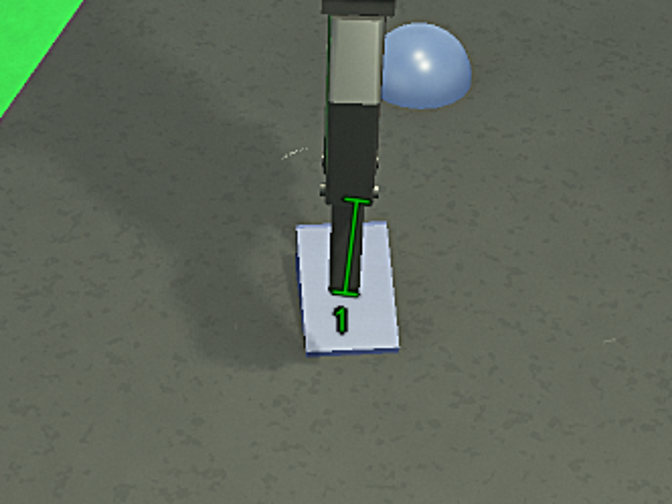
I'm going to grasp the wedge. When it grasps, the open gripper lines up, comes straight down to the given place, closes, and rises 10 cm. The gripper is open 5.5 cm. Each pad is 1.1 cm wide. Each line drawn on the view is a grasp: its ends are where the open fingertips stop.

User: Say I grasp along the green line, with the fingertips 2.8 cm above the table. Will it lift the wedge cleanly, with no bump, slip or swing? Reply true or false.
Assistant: false
